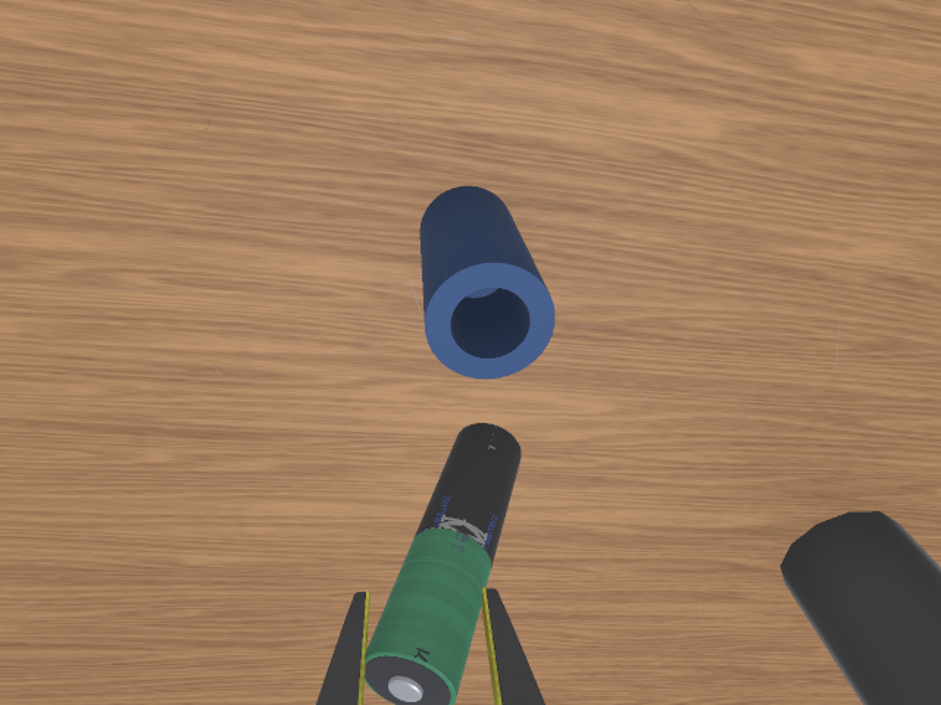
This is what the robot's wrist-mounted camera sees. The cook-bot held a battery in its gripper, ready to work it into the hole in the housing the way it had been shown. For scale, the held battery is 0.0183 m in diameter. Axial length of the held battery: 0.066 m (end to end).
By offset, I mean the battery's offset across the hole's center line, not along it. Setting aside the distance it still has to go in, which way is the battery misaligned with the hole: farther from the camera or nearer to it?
Farther
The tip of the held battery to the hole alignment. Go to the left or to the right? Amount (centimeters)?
right, 0.72 cm
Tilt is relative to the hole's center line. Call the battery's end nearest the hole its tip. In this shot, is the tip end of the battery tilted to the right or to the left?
It's tilted to the right.
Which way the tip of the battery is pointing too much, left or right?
It points too much to the right.
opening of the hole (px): (490, 324)
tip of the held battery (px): (488, 448)
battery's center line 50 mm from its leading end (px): (432, 611)
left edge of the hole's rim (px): (451, 332)
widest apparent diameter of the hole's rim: 80 px
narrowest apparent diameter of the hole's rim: 70 px
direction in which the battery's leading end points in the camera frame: [0.25, -0.52, 0.82]
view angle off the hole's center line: 28.8 deg
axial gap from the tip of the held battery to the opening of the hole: 0.47 cm
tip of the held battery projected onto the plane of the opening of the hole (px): (486, 437)
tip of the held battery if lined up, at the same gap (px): (492, 333)
